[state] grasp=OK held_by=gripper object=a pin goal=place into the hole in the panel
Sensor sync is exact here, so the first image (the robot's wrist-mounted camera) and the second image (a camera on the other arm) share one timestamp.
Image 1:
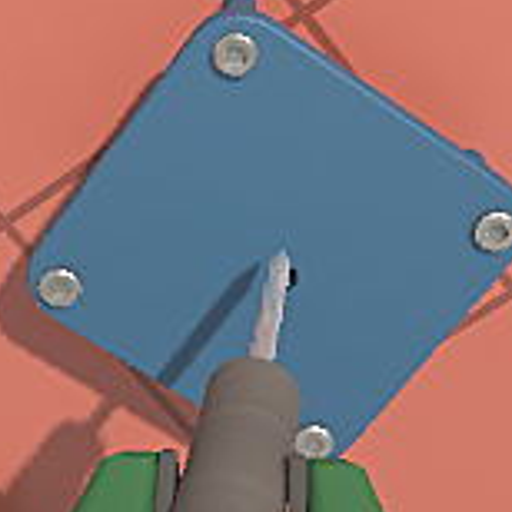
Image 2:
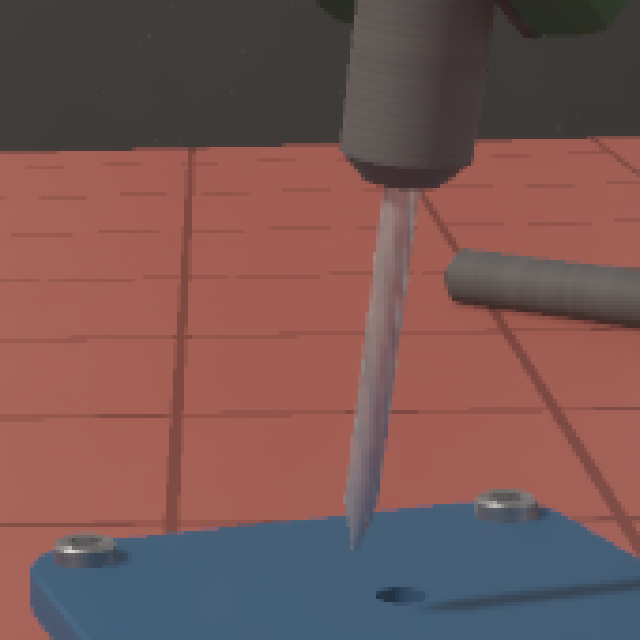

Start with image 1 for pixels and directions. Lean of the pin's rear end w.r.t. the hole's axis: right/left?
Left

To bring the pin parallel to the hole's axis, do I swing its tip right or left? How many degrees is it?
Left, 6.5°

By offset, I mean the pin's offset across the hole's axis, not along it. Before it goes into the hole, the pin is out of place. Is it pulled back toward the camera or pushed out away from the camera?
Pulled back

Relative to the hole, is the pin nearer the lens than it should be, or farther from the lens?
Nearer

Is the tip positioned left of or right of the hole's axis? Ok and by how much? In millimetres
Right, 0.2 mm
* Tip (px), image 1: (283, 250)
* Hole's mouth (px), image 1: (282, 277)
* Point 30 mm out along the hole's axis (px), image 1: (285, 414)
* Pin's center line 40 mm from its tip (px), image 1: (241, 451)
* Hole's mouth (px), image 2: (401, 595)
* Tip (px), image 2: (355, 548)
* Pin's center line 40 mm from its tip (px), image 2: (421, 37)
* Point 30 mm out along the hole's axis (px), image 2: (413, 237)
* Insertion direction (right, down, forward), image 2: [0.03, 0.92, 0.39]
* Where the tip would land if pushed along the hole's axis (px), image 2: (353, 619)
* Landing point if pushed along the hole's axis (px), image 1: (282, 227)

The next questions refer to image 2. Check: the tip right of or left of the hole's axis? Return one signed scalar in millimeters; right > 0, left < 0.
-3.9

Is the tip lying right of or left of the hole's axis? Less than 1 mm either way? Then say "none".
Left

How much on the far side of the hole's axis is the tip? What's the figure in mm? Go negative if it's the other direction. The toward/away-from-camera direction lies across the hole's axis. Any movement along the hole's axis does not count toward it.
-6.4
